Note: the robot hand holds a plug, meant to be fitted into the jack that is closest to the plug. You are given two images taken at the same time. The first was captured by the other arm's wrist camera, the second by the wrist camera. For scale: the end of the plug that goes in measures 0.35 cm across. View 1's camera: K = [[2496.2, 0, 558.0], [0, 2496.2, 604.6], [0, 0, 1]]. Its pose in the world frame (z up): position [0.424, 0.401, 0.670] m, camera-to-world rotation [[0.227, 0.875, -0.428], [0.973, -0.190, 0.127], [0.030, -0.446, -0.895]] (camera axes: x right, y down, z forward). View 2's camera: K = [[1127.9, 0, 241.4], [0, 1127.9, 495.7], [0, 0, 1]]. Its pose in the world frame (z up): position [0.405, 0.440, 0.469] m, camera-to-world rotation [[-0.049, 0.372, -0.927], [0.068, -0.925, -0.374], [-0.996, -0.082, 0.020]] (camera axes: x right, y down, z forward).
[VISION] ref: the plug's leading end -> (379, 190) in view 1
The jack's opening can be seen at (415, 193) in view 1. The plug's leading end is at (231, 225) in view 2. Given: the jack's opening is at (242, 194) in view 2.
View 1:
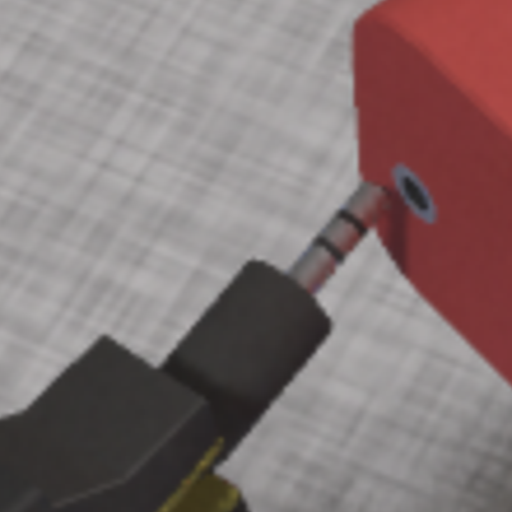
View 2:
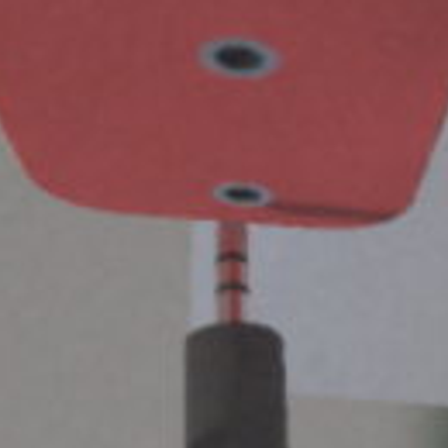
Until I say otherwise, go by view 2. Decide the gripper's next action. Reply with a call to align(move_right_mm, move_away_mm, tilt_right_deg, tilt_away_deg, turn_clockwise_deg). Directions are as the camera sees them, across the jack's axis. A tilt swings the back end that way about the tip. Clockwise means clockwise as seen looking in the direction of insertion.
align(1.0, -2.0, -6, 14, 0)
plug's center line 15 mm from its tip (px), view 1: (282, 305)
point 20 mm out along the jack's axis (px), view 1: (249, 307)
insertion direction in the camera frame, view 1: [0.75, -0.58, 0.31]
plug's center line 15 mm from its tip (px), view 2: (234, 354)
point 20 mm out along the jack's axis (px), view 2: (226, 382)
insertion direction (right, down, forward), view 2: [0.08, -0.99, 0.10]
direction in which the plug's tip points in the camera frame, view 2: [-0.02, -0.94, 0.33]
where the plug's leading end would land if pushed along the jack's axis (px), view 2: (233, 200)
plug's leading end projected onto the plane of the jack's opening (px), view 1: (402, 174)
